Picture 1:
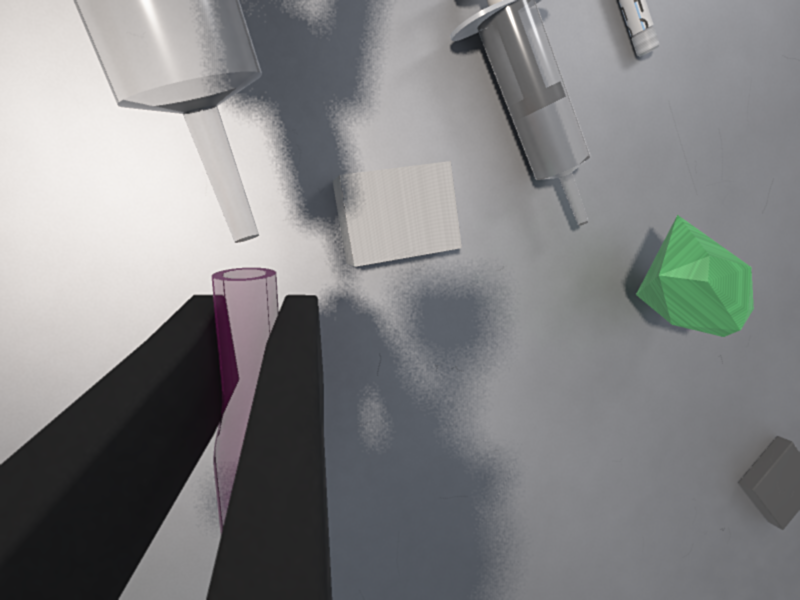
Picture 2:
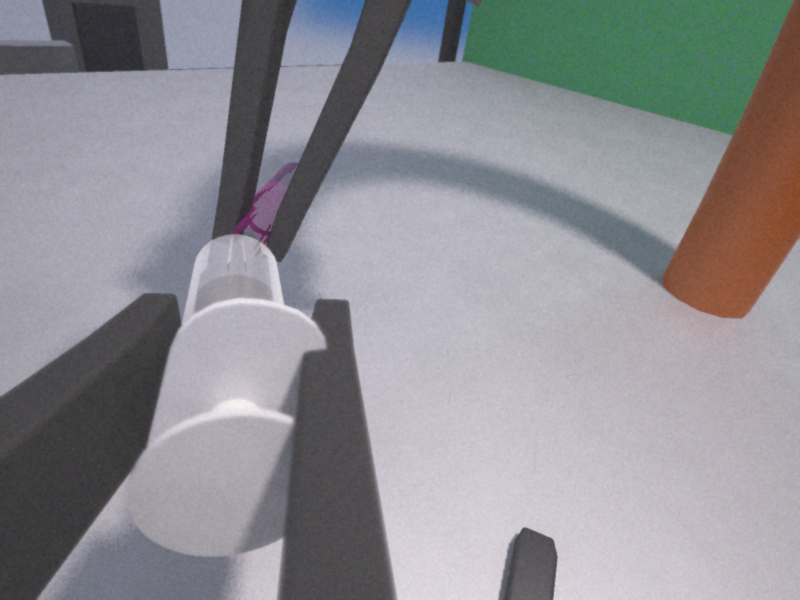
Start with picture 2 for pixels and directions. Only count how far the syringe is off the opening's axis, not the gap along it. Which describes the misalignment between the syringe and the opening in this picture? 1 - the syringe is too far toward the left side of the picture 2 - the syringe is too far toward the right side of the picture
1

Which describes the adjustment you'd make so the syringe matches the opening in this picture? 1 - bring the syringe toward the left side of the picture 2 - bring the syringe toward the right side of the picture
2

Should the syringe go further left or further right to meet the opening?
right

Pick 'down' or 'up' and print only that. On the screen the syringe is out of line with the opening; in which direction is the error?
up

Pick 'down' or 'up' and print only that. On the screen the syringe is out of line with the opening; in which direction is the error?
up

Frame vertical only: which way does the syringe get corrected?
Toward the bottom

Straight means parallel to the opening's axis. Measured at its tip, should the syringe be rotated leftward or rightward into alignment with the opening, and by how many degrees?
Rightward, 15°

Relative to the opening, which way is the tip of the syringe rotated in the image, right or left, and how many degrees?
Left, 15 degrees
